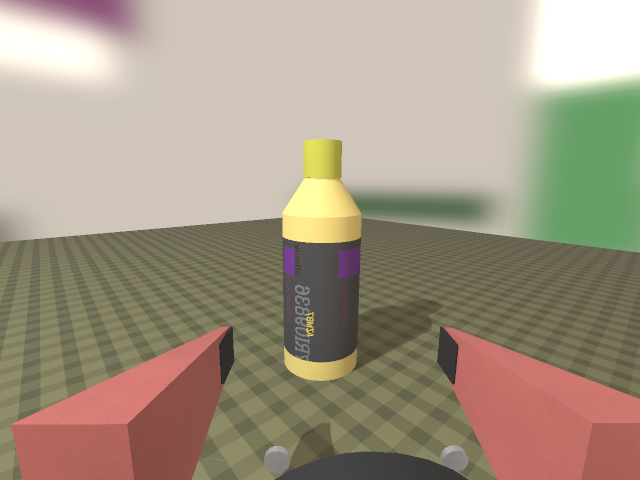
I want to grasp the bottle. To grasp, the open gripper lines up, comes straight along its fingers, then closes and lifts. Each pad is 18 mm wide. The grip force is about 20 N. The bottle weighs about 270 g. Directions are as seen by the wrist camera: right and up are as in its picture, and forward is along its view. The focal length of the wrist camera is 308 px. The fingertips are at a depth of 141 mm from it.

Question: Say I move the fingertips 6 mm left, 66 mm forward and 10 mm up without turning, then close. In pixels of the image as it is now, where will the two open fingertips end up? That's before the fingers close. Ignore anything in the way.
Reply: (252, 296) and (391, 296)

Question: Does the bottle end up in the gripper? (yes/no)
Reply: no

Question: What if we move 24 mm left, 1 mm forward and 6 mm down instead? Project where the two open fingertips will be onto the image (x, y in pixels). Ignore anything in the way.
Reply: (183, 356) and (386, 356)

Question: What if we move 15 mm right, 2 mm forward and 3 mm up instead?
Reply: (266, 335) and (467, 335)
